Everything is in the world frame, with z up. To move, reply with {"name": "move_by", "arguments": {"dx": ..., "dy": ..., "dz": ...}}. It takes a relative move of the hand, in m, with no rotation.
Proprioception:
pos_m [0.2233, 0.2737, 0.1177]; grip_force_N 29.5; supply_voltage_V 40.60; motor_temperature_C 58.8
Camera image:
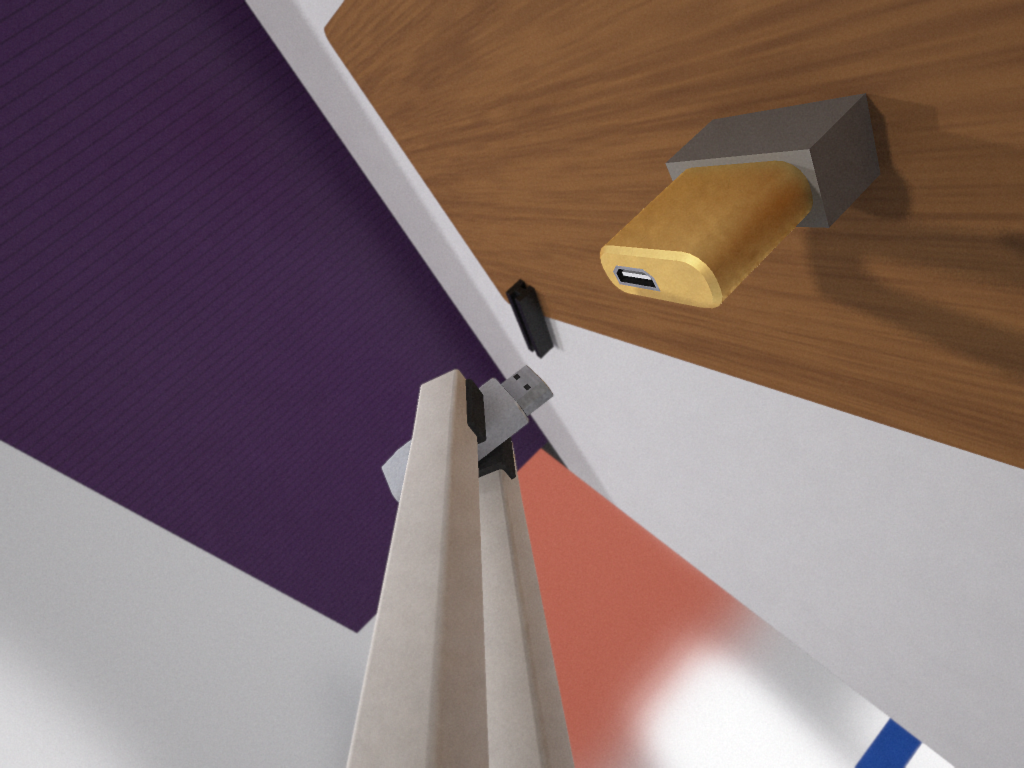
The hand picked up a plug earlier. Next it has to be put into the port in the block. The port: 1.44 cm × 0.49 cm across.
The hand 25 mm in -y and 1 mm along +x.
{"name": "move_by", "arguments": {"dx": 0.0010, "dy": -0.0250, "dz": 0.0000}}
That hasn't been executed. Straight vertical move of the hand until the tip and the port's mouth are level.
{"name": "move_by", "arguments": {"dx": 0.0000, "dy": 0.0000, "dz": -0.0386}}
